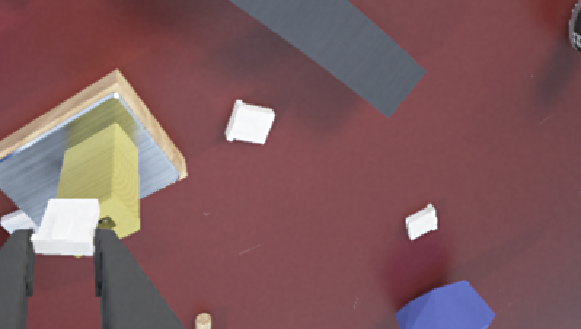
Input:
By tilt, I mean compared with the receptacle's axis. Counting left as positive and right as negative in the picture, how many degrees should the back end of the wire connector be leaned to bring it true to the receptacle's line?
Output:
-6°

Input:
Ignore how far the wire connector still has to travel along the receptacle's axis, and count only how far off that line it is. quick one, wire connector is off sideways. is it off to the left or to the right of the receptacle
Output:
to the left

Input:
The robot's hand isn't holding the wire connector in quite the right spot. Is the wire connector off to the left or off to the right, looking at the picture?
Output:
It's off to the left.

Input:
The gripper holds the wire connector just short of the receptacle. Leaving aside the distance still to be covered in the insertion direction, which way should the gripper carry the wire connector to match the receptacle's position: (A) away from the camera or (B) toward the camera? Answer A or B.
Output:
A

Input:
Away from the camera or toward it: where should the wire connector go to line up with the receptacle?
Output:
Away from it

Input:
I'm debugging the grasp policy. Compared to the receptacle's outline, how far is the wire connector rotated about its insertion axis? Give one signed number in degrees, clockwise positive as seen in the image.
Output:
25°

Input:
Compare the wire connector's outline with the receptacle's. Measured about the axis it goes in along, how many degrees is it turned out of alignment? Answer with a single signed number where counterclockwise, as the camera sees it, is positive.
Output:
-25 degrees

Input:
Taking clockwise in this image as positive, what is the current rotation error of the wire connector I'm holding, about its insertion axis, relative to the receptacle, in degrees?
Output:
+25°

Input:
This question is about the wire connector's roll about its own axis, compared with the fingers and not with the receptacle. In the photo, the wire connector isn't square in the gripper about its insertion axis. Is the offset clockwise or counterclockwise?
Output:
Counterclockwise

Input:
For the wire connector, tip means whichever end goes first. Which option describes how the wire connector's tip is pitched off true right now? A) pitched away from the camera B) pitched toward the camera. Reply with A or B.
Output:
B

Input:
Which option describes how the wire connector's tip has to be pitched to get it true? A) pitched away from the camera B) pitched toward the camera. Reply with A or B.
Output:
A
